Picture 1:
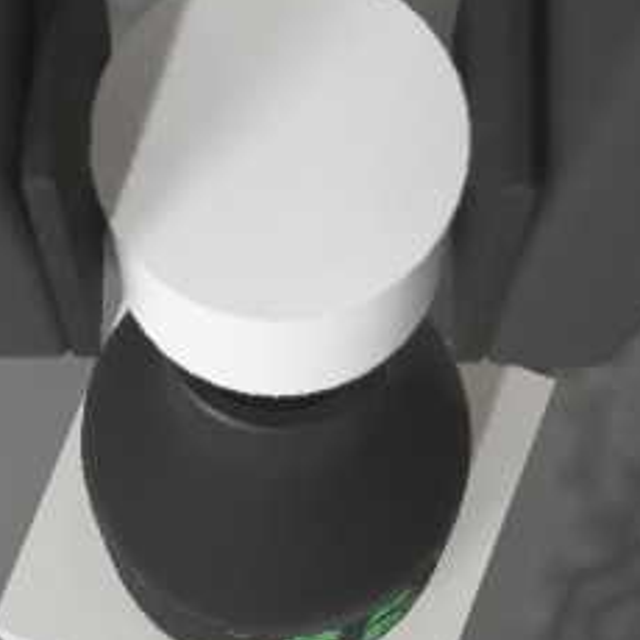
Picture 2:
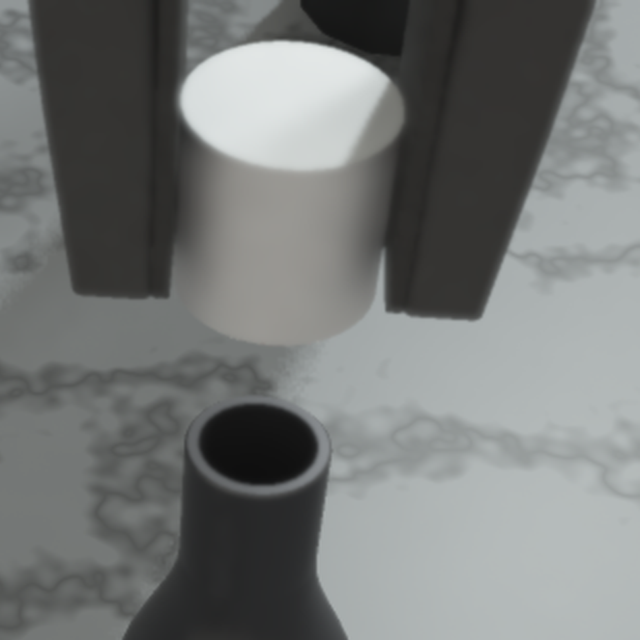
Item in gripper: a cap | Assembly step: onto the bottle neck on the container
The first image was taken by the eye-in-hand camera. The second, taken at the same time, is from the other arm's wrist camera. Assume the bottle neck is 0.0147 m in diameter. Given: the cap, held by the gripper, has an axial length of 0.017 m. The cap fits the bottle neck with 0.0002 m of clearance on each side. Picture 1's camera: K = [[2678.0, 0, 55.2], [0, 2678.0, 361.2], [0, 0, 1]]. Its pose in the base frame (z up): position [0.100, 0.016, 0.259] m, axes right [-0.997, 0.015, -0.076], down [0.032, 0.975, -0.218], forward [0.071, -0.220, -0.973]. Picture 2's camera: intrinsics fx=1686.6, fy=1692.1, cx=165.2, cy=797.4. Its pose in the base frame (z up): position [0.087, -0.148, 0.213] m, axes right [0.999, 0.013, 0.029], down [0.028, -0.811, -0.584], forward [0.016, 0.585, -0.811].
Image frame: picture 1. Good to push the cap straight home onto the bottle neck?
Yes. It's lined up and straight, so slide it straight on.
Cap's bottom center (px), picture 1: (278, 232)
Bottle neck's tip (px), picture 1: (277, 316)
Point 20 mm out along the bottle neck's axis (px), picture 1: (278, 229)
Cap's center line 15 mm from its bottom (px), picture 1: (278, 152)
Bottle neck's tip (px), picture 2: (258, 443)
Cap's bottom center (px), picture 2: (274, 281)
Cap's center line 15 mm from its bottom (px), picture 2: (290, 129)
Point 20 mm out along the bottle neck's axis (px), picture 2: (275, 274)
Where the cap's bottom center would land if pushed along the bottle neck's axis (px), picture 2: (258, 443)
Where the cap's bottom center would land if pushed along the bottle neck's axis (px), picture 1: (277, 316)
